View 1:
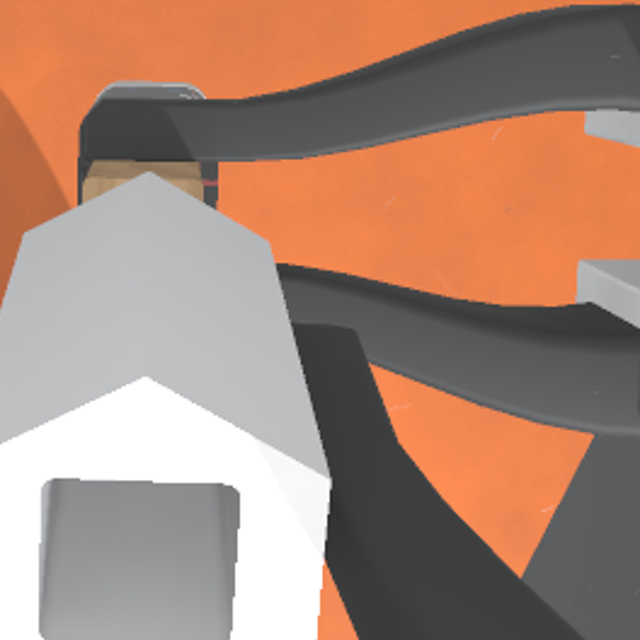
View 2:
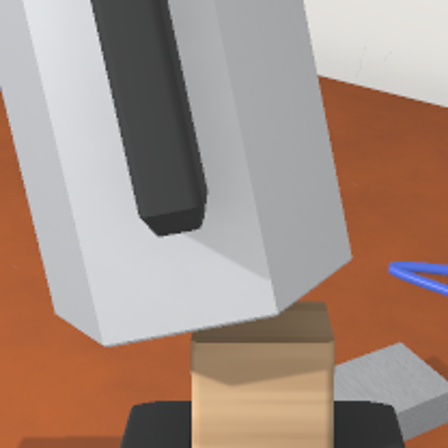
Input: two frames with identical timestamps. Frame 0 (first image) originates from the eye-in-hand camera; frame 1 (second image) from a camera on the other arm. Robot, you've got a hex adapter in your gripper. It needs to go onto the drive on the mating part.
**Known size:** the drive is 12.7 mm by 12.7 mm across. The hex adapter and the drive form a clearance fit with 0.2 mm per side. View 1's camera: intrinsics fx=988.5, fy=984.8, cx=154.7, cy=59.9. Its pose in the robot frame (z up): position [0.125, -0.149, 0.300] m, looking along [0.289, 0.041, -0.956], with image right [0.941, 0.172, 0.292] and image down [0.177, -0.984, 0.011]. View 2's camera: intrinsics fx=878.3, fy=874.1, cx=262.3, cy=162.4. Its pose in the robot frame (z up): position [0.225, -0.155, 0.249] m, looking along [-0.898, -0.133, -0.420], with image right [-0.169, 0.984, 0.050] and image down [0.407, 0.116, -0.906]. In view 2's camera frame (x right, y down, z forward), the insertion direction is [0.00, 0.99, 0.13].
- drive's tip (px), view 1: (142, 238)
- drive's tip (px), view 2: (262, 320)
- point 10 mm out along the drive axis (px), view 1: (139, 263)
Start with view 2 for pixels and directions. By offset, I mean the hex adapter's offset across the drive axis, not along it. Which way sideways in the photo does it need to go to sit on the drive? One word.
right
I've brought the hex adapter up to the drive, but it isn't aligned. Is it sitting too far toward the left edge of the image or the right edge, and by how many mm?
The left edge, 5.6 mm
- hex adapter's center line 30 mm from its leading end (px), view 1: (139, 498)
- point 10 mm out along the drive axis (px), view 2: (262, 216)
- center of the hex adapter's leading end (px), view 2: (203, 289)
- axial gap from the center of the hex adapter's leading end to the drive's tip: 3.2 mm
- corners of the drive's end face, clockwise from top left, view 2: (200, 301), (325, 301), (335, 342), (189, 342)
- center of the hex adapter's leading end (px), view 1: (144, 299)
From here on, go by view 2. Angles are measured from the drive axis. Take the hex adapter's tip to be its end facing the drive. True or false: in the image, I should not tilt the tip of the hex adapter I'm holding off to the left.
False
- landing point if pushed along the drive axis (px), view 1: (144, 290)
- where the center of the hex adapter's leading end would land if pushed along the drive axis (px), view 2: (203, 321)
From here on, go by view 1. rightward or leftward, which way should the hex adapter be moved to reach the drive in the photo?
leftward
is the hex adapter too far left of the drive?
no
